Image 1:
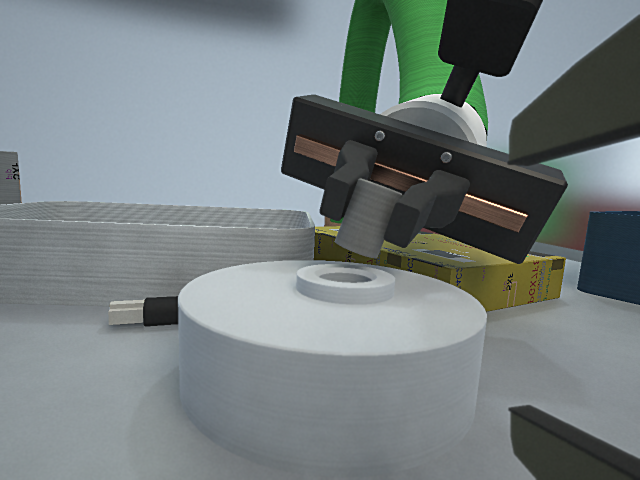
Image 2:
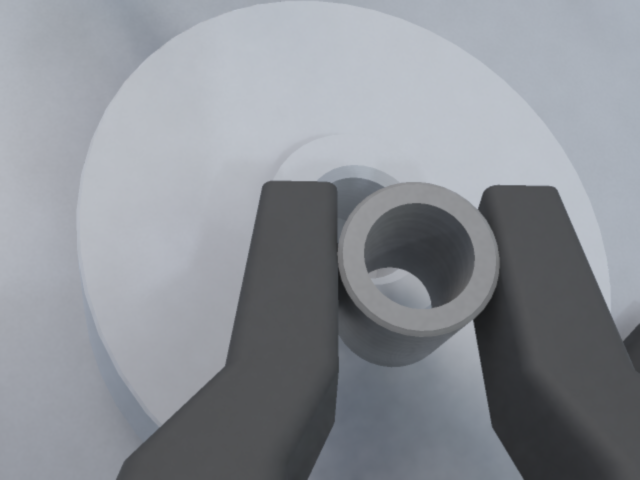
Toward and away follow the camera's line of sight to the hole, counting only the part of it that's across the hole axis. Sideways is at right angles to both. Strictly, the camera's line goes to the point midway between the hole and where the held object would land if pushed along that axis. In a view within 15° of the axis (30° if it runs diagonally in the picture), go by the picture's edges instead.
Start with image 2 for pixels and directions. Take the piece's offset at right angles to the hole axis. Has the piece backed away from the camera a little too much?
No
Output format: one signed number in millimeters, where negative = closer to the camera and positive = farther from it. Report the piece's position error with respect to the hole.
-11.8
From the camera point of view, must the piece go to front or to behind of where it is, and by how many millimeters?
To behind, 11.8 mm
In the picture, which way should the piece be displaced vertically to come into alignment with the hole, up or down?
Up
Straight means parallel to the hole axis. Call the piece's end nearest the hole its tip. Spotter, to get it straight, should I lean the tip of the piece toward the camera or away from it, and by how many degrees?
Toward the camera, 16°
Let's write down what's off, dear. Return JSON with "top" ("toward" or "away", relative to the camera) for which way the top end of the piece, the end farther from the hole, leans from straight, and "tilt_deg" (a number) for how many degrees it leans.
{"top": "toward", "tilt_deg": 16}
